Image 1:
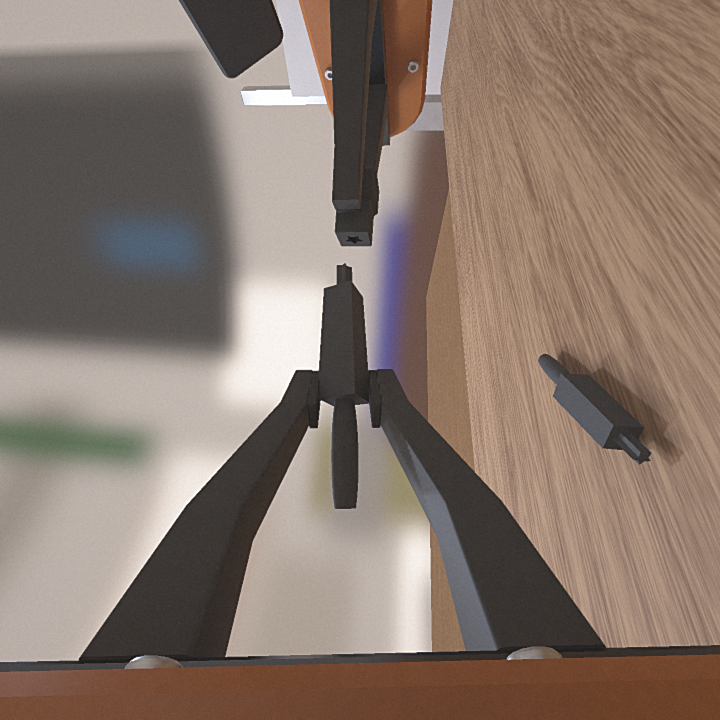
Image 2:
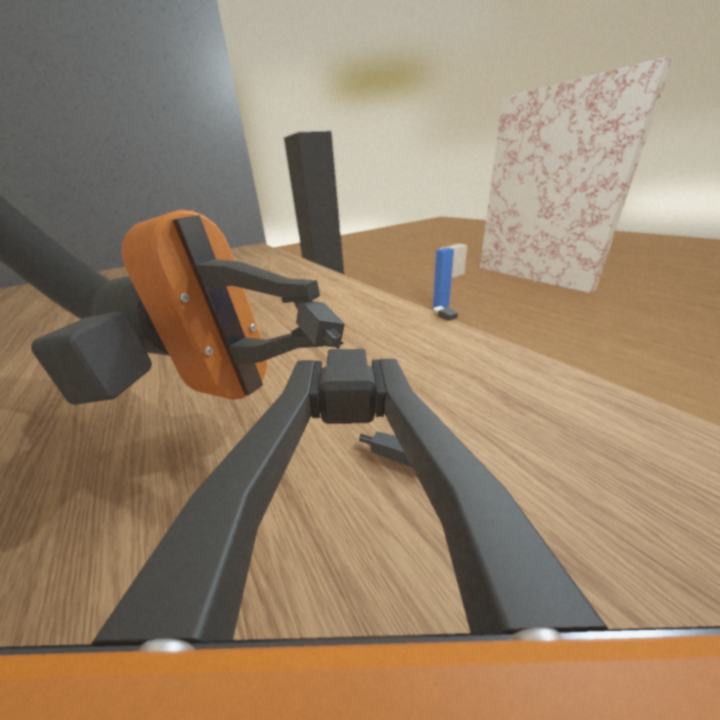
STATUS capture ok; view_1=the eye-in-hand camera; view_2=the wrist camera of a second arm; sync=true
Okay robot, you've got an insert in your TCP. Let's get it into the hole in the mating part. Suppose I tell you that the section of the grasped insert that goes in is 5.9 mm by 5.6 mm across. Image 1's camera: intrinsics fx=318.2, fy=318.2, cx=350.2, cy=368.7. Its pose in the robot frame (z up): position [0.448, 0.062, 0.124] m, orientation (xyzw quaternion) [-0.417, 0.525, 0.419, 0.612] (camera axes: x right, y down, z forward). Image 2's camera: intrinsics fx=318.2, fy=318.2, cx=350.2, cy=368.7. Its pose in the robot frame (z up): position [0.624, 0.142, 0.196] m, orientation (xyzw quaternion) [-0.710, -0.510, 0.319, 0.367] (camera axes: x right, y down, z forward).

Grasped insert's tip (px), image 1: (343, 267)
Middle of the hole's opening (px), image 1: (353, 239)
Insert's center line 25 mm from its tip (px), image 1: (344, 328)
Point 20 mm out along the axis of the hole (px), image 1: (350, 291)
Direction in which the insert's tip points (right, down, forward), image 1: [-0.01, -0.94, 0.35]
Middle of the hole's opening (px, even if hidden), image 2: (346, 364)
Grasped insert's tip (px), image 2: (337, 342)
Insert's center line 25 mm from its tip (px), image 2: (321, 325)
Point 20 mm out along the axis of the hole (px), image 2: (346, 339)
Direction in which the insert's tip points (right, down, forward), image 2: [0.31, 0.38, -0.87]
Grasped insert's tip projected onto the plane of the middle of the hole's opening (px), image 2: (336, 358)
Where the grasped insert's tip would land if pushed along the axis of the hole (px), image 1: (346, 235)
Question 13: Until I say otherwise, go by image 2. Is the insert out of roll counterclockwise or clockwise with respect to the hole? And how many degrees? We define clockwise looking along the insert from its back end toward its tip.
15° counterclockwise
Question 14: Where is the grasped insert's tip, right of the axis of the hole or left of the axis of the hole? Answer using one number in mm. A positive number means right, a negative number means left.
-3.6
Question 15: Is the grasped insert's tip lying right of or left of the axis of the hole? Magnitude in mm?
3.6 mm left
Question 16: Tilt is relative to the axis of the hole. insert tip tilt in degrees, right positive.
17
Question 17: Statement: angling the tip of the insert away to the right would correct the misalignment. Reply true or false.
false
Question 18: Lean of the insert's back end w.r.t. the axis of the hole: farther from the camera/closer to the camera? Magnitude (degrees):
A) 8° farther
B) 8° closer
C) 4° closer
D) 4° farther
A
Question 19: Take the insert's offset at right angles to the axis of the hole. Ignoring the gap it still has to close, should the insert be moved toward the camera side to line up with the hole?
No
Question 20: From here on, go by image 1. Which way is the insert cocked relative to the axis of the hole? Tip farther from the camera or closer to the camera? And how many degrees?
19° farther
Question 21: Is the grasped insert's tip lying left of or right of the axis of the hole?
Left
